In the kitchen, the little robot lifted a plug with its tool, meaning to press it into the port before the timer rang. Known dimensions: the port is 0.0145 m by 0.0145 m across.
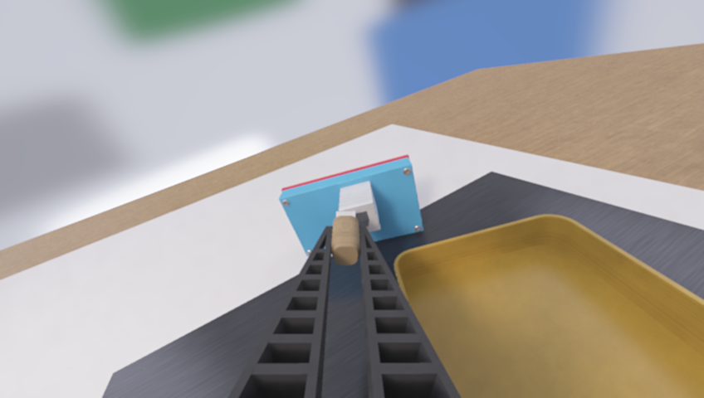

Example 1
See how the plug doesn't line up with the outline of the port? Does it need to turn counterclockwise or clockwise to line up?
counterclockwise
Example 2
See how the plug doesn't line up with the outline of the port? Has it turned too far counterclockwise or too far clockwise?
clockwise
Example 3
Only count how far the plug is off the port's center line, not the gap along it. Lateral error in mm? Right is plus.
-11.1 mm
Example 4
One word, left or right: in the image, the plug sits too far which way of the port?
left
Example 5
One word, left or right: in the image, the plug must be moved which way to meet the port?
right
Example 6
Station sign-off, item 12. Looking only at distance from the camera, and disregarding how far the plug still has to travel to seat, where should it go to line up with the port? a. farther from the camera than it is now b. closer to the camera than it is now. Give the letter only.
a
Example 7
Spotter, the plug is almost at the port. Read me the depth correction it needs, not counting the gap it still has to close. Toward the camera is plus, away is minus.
-6.1 mm
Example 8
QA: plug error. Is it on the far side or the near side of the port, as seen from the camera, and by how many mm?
Near side, 6.1 mm
